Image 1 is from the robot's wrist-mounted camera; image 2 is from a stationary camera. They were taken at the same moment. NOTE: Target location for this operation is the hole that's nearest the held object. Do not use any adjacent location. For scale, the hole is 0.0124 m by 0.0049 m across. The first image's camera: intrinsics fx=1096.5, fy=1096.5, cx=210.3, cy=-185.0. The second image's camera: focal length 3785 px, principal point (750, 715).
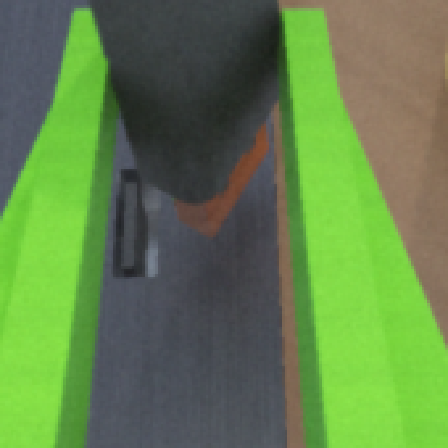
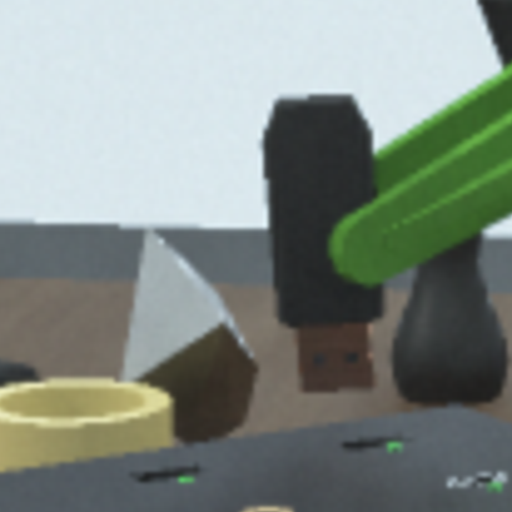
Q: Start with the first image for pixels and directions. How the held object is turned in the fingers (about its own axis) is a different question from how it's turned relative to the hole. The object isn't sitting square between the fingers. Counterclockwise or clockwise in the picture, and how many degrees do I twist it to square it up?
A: Counterclockwise, 32.3°
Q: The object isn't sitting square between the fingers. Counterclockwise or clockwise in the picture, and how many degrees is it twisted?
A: Clockwise, 32.3°
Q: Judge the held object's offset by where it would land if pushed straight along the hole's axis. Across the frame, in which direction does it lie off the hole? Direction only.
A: right
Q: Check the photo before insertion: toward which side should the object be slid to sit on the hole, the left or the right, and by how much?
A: The left, 10.3 mm
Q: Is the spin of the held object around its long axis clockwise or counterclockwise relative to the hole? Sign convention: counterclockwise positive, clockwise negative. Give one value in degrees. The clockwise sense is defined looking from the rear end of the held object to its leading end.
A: -31.9
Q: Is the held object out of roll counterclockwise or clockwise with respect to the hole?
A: Clockwise
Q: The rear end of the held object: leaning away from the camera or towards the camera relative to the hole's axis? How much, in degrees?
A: Away, 5.6 degrees
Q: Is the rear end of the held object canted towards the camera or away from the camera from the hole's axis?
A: Away
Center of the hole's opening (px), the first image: (136, 220)
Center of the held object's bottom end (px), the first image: (224, 183)
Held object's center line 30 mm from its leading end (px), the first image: (193, 16)
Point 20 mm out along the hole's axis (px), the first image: (113, 142)
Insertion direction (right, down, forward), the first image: [0.07, 0.67, 0.74]
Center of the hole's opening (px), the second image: (376, 442)
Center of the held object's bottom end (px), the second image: (338, 387)
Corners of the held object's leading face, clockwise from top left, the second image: (301, 386), (374, 381), (374, 389), (301, 394)
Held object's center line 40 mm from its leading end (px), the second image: (318, 149)
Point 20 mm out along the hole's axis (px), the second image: (374, 322)
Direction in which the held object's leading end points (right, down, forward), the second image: [0.04, 0.92, 0.38]
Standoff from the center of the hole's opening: 7.3 mm
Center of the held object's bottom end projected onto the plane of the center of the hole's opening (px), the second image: (338, 431)
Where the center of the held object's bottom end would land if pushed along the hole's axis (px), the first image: (228, 210)
